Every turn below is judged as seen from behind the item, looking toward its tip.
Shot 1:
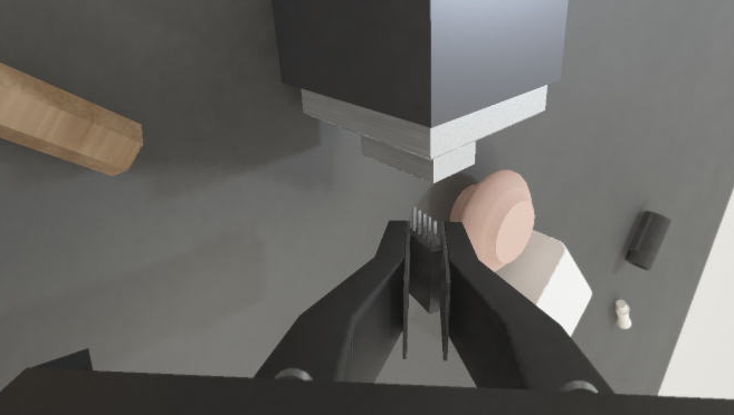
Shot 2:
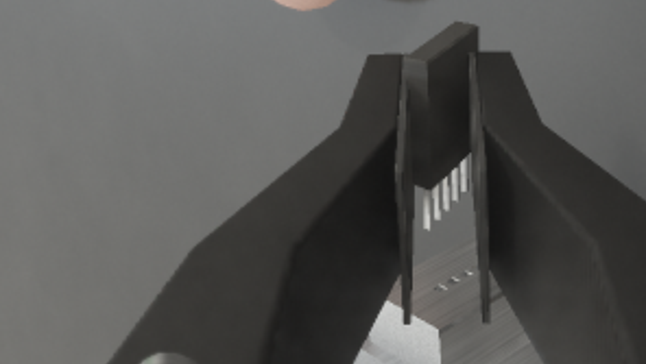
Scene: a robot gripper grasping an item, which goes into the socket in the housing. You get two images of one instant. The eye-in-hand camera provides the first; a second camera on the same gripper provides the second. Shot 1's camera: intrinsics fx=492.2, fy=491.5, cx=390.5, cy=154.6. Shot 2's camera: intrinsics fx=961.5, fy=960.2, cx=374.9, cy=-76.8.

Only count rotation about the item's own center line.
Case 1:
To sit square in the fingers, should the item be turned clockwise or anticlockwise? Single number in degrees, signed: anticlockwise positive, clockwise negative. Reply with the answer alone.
30
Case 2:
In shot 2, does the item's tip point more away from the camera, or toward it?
away
